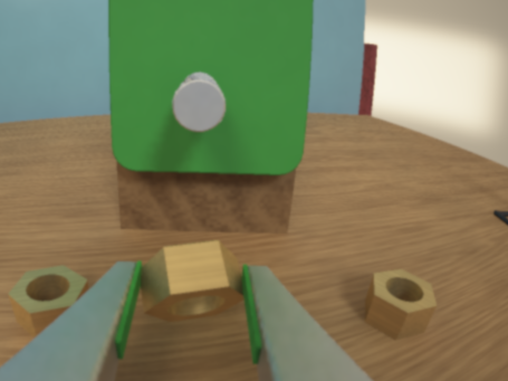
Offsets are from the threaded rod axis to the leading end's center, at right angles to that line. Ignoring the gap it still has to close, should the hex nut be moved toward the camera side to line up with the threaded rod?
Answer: Yes
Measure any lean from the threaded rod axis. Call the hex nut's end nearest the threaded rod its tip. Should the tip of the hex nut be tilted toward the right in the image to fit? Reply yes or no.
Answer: yes
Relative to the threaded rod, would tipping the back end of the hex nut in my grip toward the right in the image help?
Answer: No
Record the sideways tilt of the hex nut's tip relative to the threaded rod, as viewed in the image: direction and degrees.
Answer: Left, 13°
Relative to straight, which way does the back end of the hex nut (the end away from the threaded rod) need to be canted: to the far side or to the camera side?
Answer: Camera side
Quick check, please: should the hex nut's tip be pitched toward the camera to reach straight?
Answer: No
